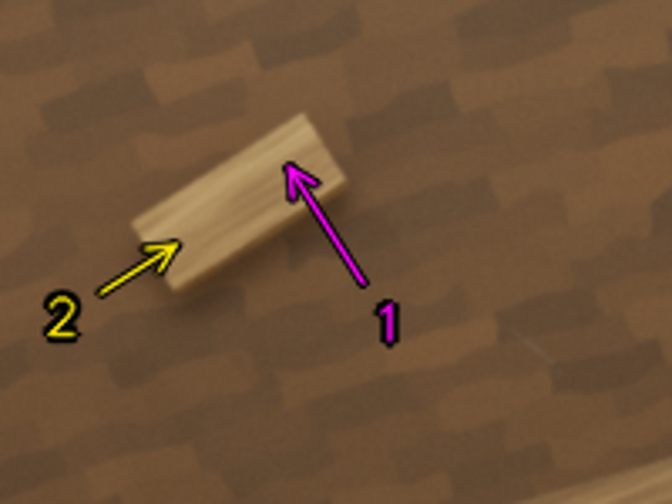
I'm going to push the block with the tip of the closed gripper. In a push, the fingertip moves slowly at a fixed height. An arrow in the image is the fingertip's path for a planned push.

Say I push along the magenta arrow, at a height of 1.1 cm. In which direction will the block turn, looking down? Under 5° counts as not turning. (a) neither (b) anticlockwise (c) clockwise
b

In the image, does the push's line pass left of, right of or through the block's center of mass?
Right of it

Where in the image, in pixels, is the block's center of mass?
[241, 204]

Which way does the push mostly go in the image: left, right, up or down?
up

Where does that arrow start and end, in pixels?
From [363, 283] to [289, 168]
